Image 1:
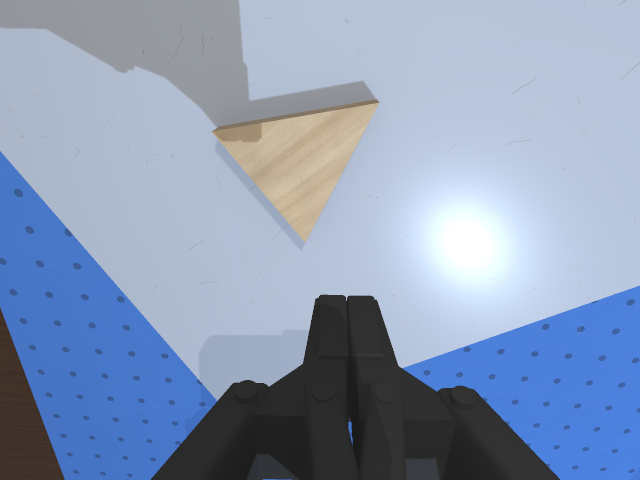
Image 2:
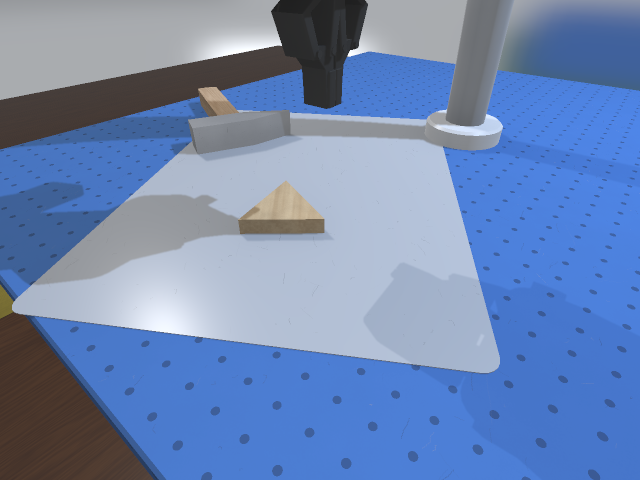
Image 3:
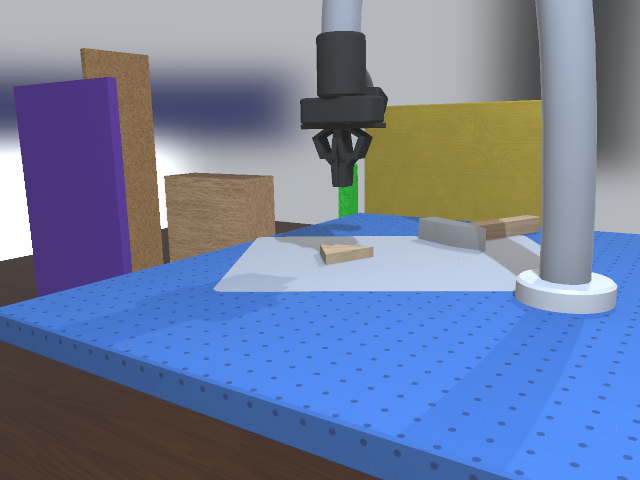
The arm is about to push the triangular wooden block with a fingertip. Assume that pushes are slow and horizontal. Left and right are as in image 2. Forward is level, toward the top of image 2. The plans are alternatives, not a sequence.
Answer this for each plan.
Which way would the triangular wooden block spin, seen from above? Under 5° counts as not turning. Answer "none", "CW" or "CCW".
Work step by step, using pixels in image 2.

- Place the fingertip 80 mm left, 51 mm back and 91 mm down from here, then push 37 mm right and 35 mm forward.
Center of mass: [283, 211]
Path: [214, 249] to [269, 223]
Looking along the push, its line passes 4 mm right of the center of mass.
The fingertip meets that side 47° from head-on, so it slides along it, and the force ends up left of the center of mass.
That turns it clockwise.
Answer: CW

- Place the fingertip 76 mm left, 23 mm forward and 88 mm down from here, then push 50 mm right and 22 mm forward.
Center of mass: [283, 211]
Path: [237, 195] to [294, 183]
Looking along the push, its line passes 39 mm left of the center of mass.
Pushing on the left turns it clockwise.
Answer: CW

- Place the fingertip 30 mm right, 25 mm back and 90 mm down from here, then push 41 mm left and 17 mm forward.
Center of mass: [283, 211]
Path: [359, 228] to [309, 216]
Looking along the push, its line passes 1 mm right of the center of mass.
The fingertip meets that side 51° from head-on, so it slides along it, and the force ends up left of the center of mass.
That turns it clockwise.
Answer: CW

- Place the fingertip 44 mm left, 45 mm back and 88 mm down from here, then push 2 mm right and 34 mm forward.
Center of mass: [283, 211]
Path: [263, 240] to [271, 215]
Looking along the push, its line passes 8 mm left of the center of mass.
Pushing on the left turns it clockwise.
Answer: CW

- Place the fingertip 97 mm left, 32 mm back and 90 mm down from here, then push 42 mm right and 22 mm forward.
Center of mass: [283, 211]
Path: [197, 232] to [255, 217]
Looking along the push, its line passes 3 mm left of the center of mass.
The fingertip meets that side 54° from head-on, so it slides along it, and the force ends up right of the center of mass.
That turns it counterclockwise.
Answer: CCW

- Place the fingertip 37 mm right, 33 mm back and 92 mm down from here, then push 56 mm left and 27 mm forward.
Center of mass: [283, 211]
Path: [370, 235] to [300, 216]
Looking along the push, its line passes 1 mm right of the center of mass.
The fingertip meets that side 54° from head-on, so it slides along it, and the force ends up left of the center of mass.
That turns it clockwise.
Answer: CW
